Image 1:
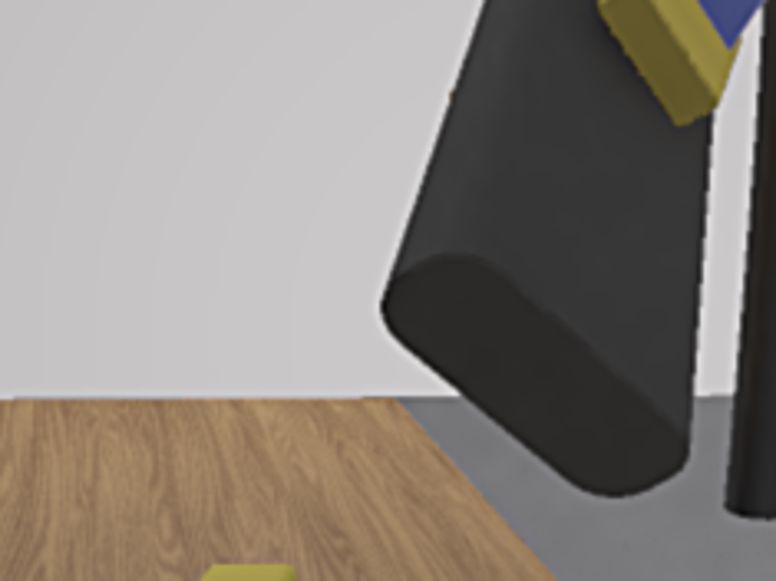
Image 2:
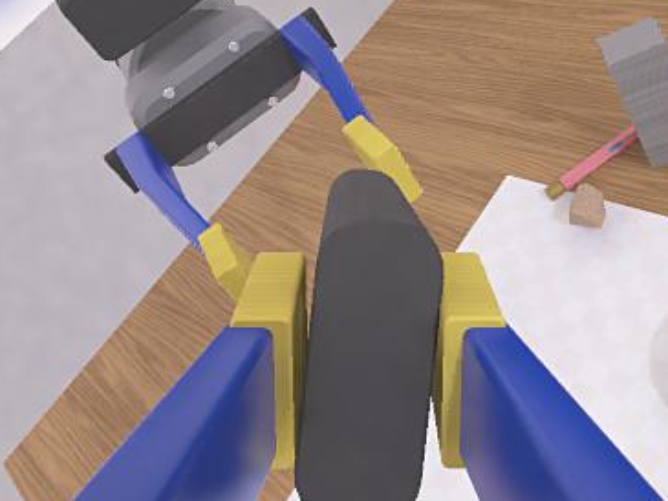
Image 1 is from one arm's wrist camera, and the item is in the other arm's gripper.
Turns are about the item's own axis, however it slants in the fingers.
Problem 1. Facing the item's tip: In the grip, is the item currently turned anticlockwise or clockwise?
anticlockwise
